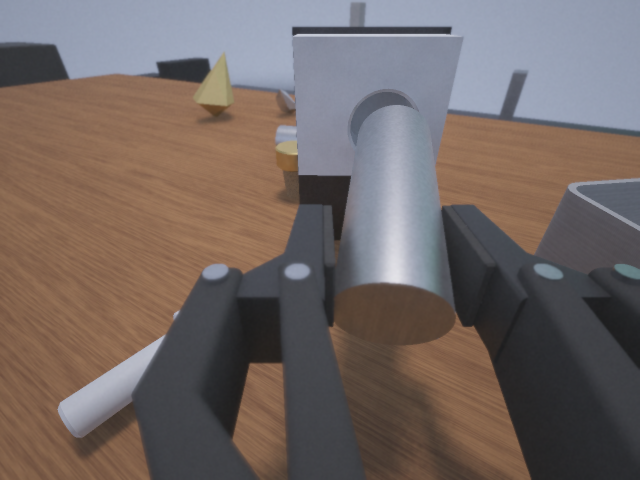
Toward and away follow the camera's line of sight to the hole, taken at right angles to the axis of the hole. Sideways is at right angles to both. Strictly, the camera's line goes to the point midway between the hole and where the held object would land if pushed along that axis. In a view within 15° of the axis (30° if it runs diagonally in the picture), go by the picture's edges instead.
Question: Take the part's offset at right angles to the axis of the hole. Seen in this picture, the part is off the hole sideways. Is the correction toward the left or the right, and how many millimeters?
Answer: Toward the left, 1.3 mm
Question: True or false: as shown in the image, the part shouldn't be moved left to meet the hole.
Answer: False
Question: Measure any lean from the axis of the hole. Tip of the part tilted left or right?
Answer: Right
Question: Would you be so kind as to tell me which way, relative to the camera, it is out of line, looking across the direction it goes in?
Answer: Away from the camera
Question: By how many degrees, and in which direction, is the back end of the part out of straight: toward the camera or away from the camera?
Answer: 6°, away from the camera
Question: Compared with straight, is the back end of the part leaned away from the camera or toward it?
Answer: Away from the camera
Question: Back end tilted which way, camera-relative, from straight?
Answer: Away from the camera.
